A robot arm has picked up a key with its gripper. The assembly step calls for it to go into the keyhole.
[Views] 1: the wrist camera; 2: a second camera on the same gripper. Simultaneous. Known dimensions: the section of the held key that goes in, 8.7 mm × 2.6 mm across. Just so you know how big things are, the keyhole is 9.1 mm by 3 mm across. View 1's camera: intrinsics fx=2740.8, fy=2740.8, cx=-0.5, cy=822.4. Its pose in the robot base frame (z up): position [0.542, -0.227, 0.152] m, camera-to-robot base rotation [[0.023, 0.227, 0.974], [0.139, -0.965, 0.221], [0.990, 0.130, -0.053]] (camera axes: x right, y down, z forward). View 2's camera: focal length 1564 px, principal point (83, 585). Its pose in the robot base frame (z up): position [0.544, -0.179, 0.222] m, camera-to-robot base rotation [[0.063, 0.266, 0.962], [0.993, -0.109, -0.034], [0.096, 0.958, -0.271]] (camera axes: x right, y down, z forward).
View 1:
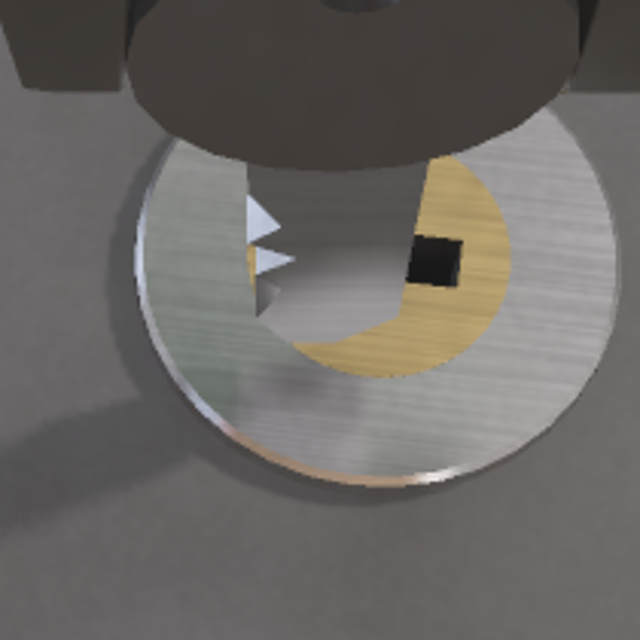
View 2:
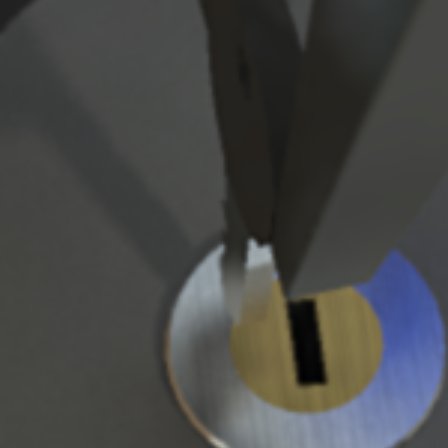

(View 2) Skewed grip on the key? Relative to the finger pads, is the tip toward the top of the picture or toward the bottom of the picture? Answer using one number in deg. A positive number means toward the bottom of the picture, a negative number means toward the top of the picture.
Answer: +2

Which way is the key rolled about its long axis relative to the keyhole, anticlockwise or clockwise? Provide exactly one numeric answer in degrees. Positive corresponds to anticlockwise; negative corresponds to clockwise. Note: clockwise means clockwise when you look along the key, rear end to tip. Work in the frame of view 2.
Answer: +7

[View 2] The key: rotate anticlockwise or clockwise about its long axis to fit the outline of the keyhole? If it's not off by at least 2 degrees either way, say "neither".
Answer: clockwise

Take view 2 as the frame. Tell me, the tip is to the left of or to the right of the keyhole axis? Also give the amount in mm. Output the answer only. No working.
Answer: left, 7.0 mm

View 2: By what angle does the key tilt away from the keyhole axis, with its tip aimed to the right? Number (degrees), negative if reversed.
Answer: 0

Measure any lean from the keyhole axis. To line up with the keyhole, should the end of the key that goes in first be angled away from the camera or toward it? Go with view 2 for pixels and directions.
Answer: away

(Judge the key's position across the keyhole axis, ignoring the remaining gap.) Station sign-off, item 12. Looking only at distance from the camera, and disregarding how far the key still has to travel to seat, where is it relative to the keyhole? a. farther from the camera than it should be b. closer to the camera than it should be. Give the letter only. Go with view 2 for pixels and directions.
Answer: a

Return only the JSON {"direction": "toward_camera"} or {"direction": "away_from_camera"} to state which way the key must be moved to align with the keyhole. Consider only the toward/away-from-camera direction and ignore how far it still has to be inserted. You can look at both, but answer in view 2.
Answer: {"direction": "toward_camera"}
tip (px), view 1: (311, 320)
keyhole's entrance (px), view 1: (378, 255)
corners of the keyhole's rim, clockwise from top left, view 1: (300, 221), (462, 240), (457, 289), (294, 269)
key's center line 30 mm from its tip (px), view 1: (351, 18)
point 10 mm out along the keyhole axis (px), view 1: (400, 171)
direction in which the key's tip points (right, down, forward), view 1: [0.05, 0.26, 0.96]
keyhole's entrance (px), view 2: (306, 342)
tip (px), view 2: (238, 298)
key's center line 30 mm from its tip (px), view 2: (262, 110)
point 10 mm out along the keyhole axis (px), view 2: (316, 296)
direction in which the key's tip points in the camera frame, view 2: [0.04, 0.30, 0.95]
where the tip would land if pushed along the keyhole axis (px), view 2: (236, 317)
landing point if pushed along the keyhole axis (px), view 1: (304, 351)

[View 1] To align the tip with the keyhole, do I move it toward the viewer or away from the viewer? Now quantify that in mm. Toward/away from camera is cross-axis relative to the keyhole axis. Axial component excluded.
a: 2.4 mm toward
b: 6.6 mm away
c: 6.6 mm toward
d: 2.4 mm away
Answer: b

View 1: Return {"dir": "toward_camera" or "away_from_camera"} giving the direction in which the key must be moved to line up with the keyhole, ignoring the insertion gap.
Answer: {"dir": "away_from_camera"}

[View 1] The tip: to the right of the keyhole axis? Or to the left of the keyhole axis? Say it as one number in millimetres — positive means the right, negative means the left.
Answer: -2.8

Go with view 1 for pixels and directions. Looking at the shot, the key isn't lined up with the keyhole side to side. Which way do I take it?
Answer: Right
